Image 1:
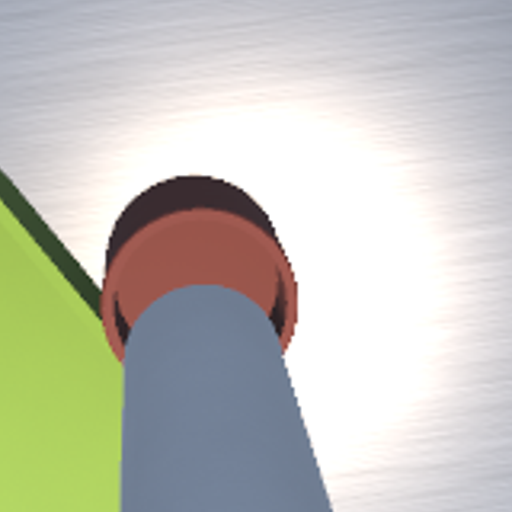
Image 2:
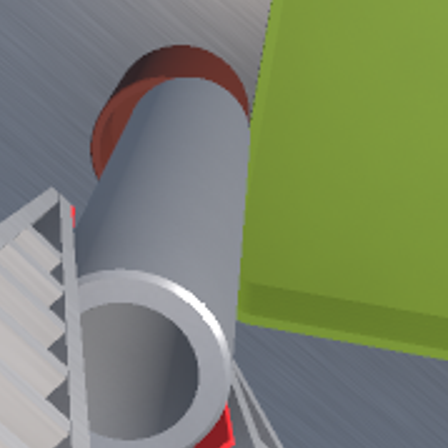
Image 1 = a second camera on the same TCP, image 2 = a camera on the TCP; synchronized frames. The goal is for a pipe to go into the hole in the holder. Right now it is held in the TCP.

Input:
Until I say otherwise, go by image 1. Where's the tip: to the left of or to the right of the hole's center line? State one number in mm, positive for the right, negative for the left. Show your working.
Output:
Tip at (202, 361), hole at (200, 305)
Gap along the axis ≈ 6.9 mm
Pushed straight in, it lands at (201, 350)
Its miss has a component of 0.5 px to the right
Scale that way ≈ 5.87 px/mm
Offset = 0.5 / 5.87 = 0.1 mm
Answer: +0.1

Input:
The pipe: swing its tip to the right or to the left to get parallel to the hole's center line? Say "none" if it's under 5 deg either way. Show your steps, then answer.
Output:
Tip at (202, 361)
50 mm back along its center line: (218, 470)
If it were straight, that would be at (217, 460)
The difference has a component of 0.6 px to the right
At about 7.41 px/mm, that's 0.6 / 7.41 = 0.1 mm
Its rear end leans asin(0.1 / 50) = 0° that way
Answer: none

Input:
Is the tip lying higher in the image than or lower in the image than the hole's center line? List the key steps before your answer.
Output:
Tip at (202, 361), hole at (200, 305)
Gap along the axis ≈ 6.9 mm
Pushed straight in, it lands at (201, 350)
Its miss has a component of 44.8 px toward the bottom of the picture
Scale that way ≈ 5.75 px/mm
Offset = 44.8 / 5.75 = 7.8 mm
Answer: lower
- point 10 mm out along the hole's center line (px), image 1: (203, 319)
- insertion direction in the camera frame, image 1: [-0.07, -0.10, 0.99]
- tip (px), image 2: (188, 137)
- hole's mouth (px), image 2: (165, 152)
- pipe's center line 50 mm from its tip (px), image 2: (169, 206)
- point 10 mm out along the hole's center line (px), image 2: (160, 165)
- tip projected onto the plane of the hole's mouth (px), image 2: (191, 129)

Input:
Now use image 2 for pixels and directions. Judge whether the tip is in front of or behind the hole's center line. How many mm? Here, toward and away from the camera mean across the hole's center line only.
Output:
in front, 6.9 mm

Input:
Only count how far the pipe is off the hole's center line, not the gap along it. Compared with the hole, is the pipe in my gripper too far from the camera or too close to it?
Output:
It's too close to the camera.

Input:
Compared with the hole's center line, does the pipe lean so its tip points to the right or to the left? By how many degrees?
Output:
left, 1 deg
